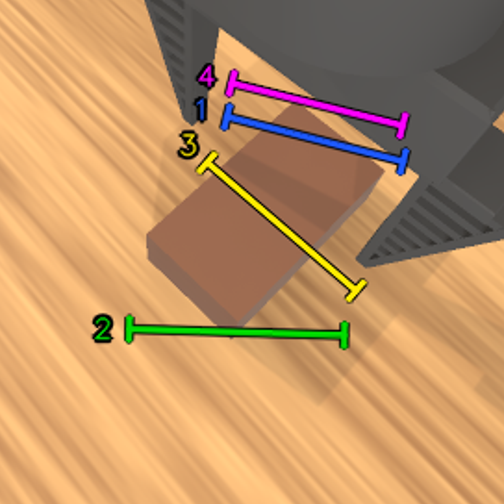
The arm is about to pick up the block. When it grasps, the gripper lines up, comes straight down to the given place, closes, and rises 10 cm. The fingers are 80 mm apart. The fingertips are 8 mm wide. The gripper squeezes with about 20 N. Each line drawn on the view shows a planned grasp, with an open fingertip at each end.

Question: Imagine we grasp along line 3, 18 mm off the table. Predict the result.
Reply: It's held firmly, and lifts cleanly.
